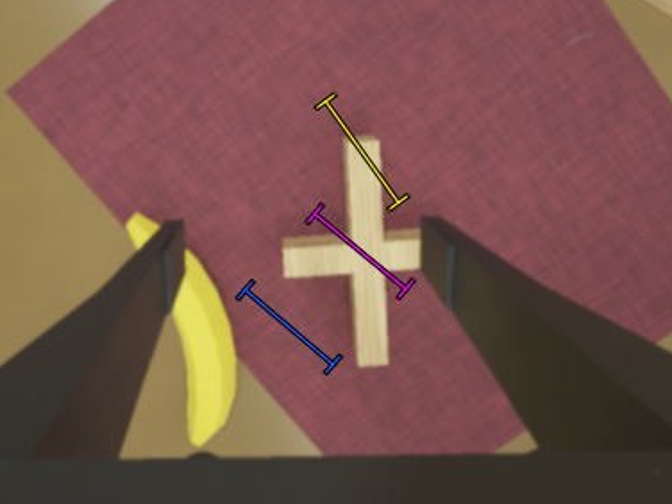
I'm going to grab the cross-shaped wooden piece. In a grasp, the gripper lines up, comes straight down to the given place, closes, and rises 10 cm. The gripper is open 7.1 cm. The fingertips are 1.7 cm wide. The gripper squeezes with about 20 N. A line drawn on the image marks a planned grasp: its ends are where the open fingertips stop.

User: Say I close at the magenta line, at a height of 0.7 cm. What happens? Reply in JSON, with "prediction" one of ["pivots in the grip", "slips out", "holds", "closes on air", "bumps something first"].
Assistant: {"prediction": "holds"}
